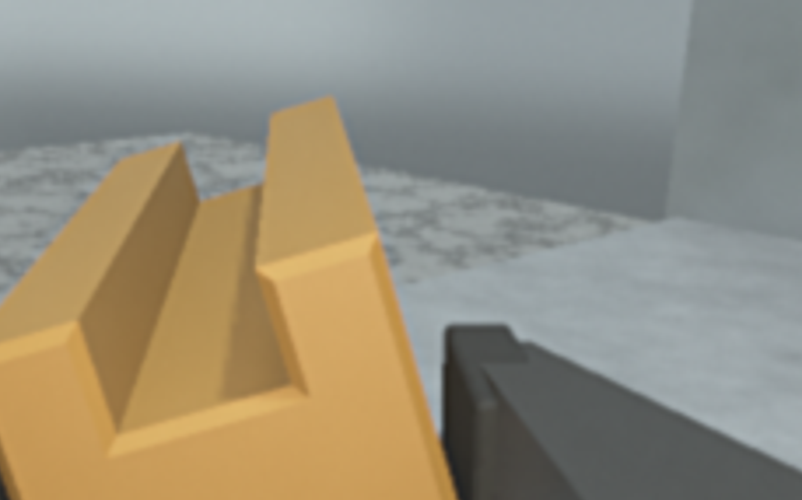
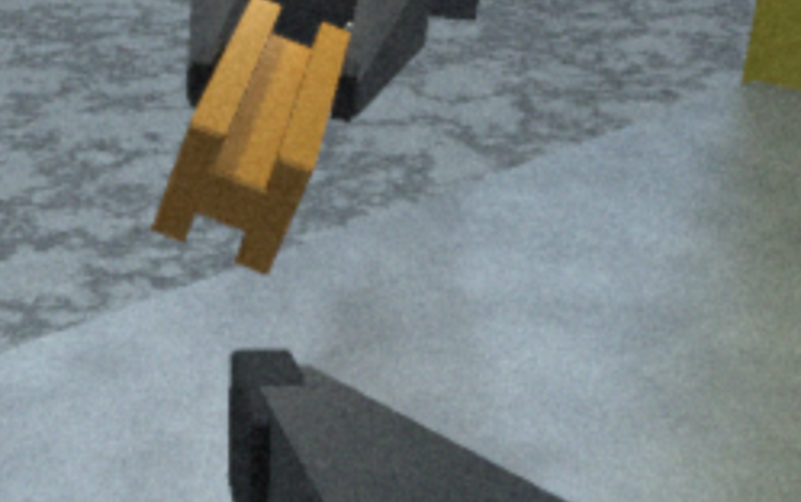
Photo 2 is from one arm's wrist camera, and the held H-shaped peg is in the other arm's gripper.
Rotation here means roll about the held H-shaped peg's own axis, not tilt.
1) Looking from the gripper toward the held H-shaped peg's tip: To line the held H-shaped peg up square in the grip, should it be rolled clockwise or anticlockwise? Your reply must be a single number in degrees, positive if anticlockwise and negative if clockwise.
-17
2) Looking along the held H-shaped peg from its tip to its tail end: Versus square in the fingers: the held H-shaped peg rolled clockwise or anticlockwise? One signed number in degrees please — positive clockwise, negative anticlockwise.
17
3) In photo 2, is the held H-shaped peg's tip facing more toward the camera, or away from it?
Toward
